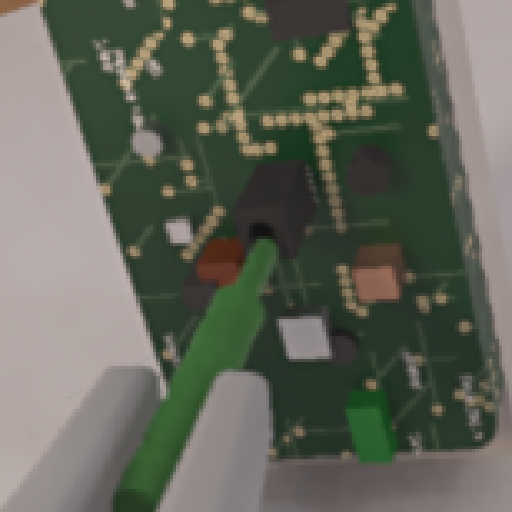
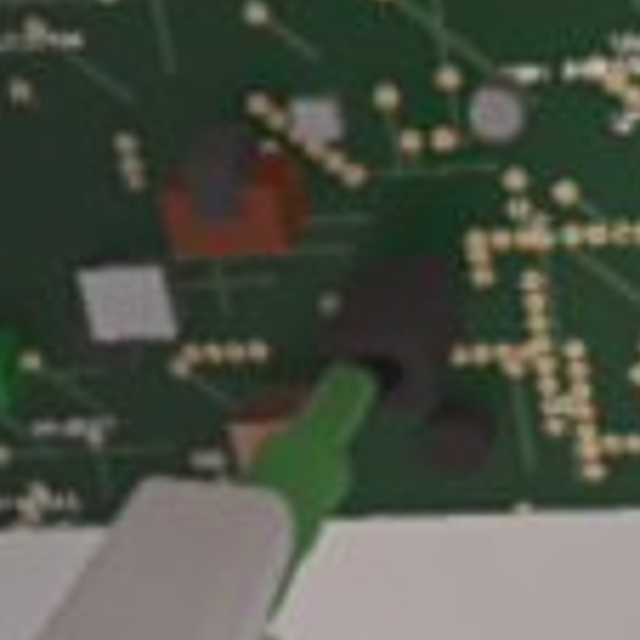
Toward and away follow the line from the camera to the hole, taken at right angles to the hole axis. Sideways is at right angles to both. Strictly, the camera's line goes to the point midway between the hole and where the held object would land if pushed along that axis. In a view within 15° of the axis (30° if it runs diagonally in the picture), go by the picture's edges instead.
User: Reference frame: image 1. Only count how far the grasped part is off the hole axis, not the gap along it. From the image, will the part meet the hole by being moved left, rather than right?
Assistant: Yes

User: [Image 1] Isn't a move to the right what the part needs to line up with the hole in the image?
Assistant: No

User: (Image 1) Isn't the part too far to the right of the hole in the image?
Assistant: Yes

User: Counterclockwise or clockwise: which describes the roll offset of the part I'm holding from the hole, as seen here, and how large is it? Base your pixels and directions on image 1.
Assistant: Clockwise, 12°.

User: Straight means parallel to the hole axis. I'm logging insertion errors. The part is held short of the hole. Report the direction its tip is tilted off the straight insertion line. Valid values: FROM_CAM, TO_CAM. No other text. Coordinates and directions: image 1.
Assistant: TO_CAM

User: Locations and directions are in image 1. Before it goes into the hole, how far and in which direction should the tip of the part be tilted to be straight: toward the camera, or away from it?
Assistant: 3° away from the camera

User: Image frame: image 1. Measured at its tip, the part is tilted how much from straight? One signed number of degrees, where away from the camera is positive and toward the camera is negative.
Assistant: -3°

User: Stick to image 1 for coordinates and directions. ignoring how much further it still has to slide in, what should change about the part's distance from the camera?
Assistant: make it closer
